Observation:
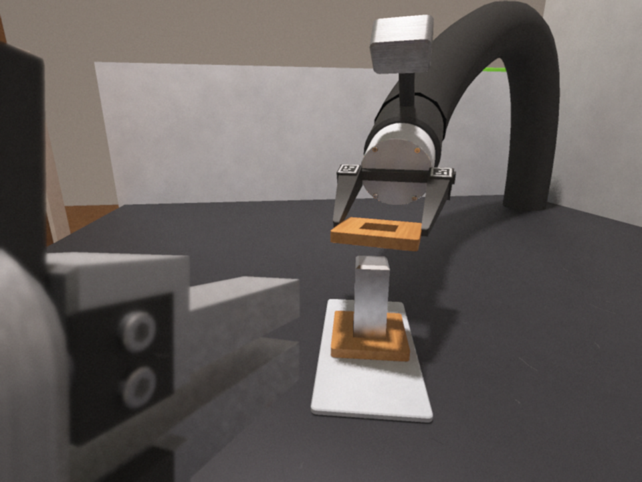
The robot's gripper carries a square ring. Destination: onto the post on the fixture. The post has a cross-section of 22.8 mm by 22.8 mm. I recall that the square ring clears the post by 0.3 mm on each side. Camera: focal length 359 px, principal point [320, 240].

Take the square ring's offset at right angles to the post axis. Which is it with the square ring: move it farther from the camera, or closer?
Move it farther from the camera, 3.5 mm.
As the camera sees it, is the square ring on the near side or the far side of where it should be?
the near side
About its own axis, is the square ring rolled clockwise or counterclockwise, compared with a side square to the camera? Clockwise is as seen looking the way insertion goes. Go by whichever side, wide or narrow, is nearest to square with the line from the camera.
Clockwise
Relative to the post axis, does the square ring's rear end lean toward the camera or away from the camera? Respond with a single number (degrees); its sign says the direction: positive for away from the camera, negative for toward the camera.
3.6
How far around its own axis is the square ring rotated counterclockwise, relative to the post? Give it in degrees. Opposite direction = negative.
-12.4
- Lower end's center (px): [378, 237]
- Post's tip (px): [372, 260]
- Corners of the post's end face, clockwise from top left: [358, 255], [384, 256], [386, 266], [358, 265]
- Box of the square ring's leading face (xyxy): [329, 226, 421, 251]
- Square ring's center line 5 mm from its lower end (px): [379, 230]
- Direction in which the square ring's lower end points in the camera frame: [-0.03, 0.97, 0.25]
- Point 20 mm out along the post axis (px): [373, 233]
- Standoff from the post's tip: 18.3 mm
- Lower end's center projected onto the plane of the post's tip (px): [377, 262]
